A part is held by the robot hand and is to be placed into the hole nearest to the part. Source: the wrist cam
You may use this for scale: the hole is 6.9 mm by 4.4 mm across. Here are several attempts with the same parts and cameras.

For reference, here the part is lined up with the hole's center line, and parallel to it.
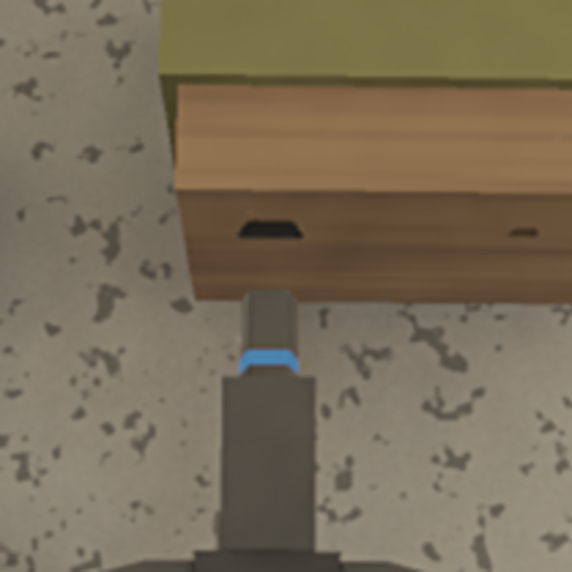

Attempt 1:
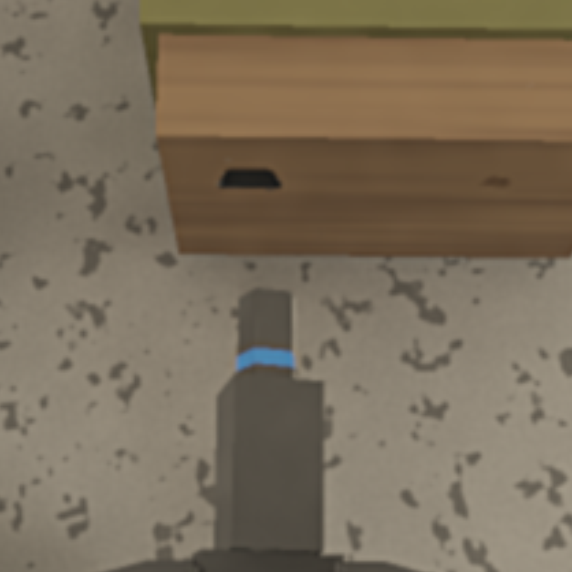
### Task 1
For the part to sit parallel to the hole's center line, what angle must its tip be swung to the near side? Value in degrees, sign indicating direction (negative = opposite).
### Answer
0
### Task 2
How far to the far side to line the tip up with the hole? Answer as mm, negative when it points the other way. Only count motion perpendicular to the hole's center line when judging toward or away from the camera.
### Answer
2.0

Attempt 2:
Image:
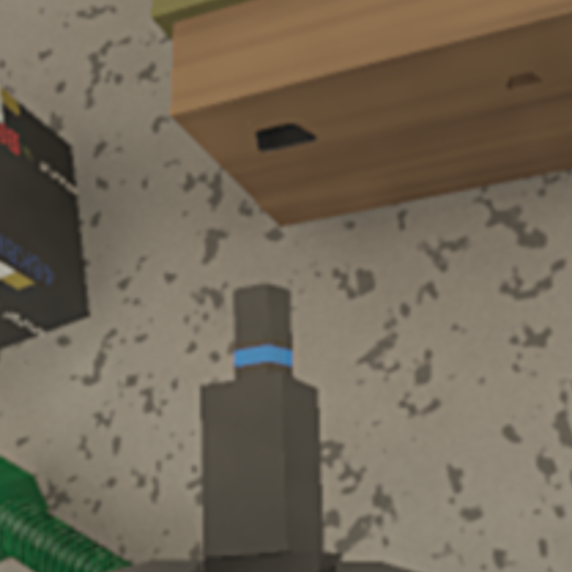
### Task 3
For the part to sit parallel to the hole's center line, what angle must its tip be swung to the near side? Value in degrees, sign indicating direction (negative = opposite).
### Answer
-5
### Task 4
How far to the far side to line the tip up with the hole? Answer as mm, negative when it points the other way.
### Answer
5.9

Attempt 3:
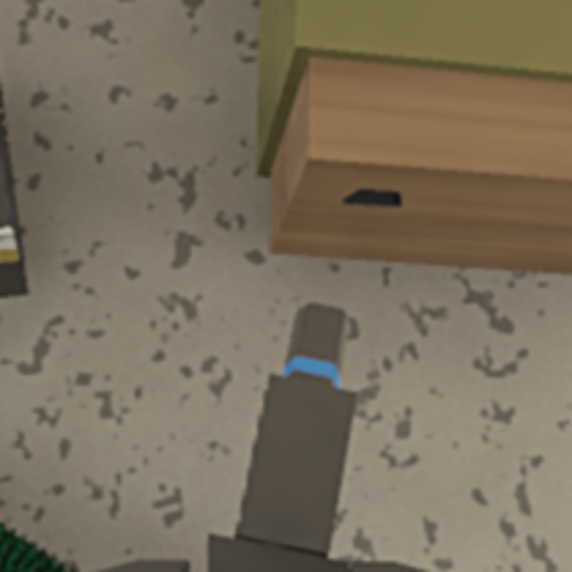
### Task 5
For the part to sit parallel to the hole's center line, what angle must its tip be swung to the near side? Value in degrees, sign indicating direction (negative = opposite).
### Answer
11
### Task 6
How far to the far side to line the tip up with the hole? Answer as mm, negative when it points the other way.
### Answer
5.3

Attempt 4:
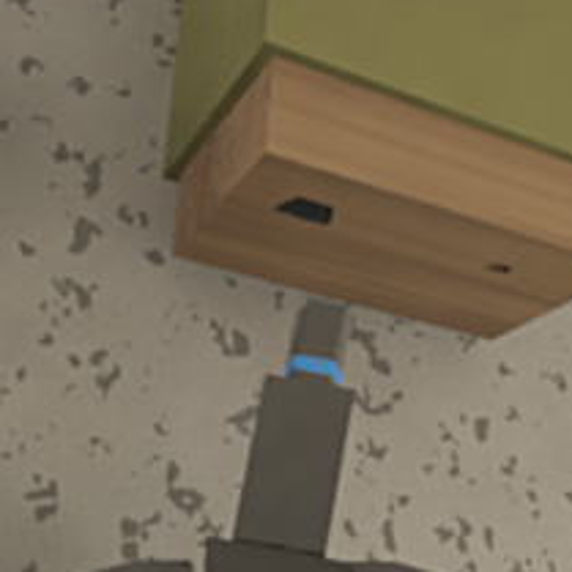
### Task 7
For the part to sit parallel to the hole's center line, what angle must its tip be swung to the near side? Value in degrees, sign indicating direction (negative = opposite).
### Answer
3
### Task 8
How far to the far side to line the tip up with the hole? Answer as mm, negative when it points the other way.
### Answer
5.2

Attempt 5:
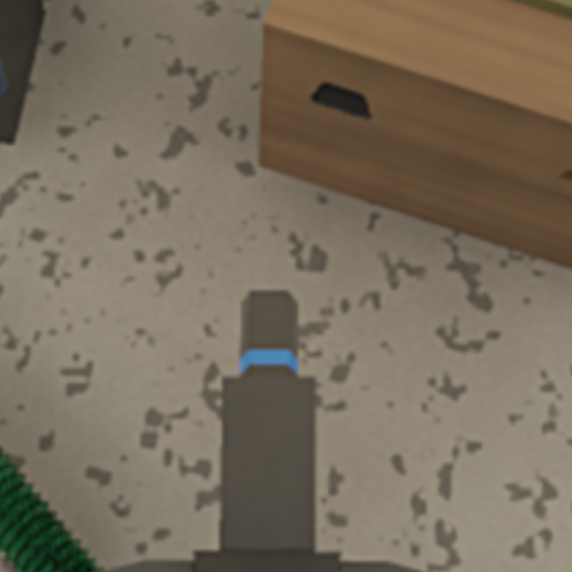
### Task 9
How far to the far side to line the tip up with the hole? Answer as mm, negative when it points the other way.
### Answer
0.0

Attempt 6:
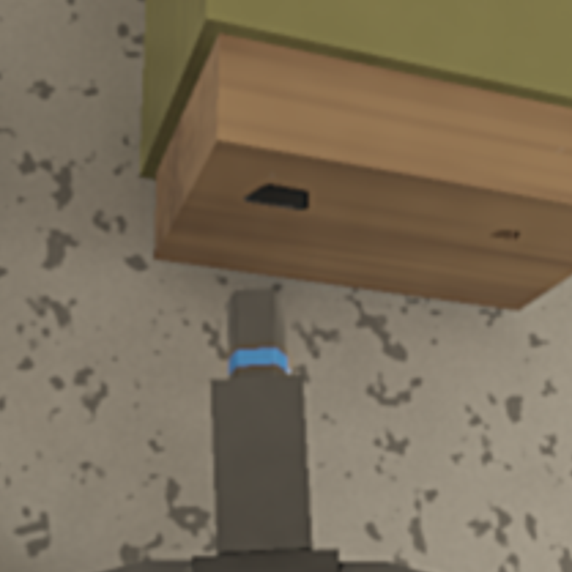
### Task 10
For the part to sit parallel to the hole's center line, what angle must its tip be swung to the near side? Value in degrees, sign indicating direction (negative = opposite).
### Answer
-1
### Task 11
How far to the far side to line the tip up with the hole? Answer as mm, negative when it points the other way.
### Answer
-1.0
